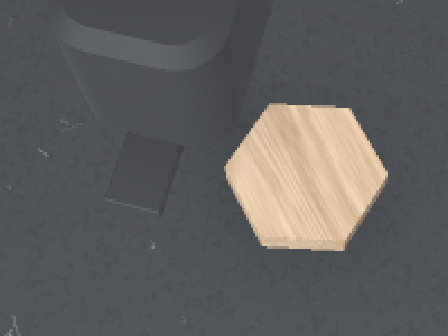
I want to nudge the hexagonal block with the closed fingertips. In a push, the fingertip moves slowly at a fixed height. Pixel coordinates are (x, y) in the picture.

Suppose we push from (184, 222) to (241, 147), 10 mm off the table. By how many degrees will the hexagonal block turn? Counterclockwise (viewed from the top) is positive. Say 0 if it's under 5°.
-24
